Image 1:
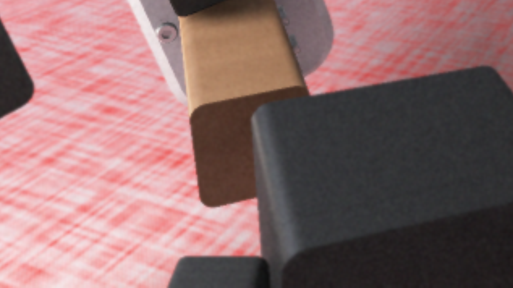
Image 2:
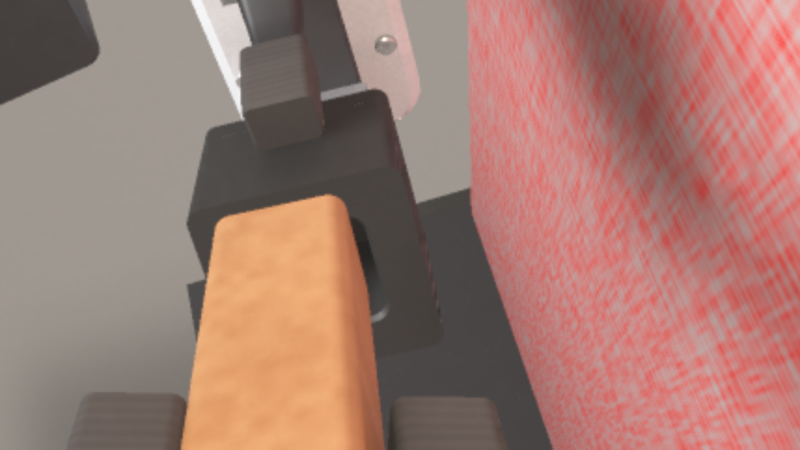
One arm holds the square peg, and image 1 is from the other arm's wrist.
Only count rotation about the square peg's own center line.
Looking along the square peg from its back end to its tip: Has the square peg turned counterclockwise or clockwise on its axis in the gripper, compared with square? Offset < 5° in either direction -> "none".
Counterclockwise

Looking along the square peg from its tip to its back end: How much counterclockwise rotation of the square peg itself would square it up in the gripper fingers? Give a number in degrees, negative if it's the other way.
15
